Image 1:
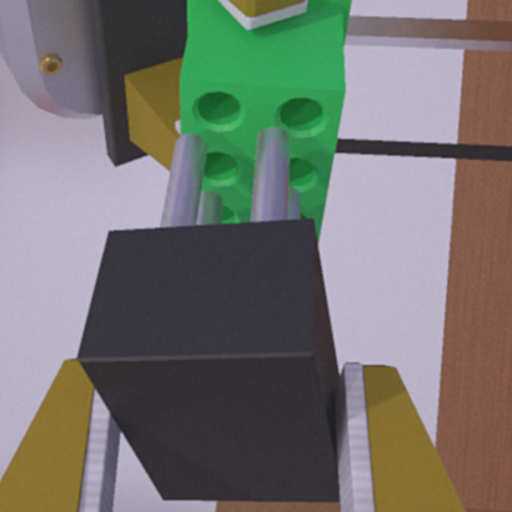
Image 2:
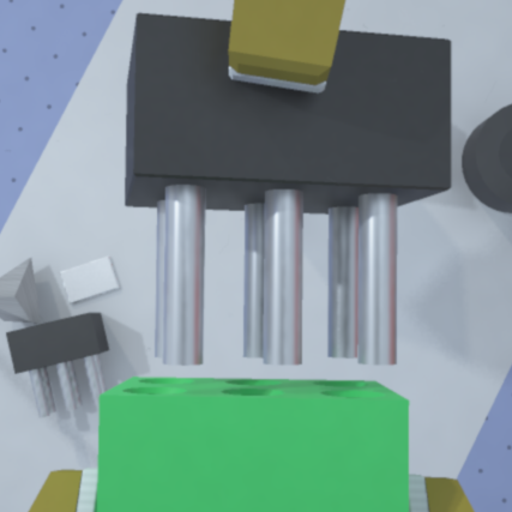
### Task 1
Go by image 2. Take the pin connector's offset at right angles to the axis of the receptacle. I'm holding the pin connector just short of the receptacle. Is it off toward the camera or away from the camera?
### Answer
It's off toward the camera.

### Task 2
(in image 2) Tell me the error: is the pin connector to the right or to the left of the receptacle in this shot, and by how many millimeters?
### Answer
To the right, 2 millimeters
